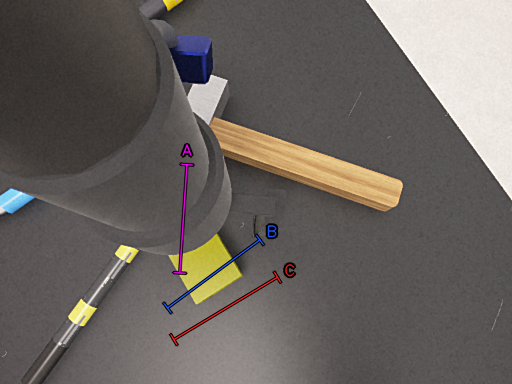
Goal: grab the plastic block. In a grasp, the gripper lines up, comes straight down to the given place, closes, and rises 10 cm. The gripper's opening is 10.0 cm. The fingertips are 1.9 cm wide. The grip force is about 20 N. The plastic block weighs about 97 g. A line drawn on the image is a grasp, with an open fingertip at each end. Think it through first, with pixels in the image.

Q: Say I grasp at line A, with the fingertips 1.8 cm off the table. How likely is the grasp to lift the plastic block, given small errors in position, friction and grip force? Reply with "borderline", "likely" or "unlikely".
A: Open fingertips: [179, 272] and [186, 164]
Way in: a finger hits the plastic block at [185, 274].
Answer: unlikely
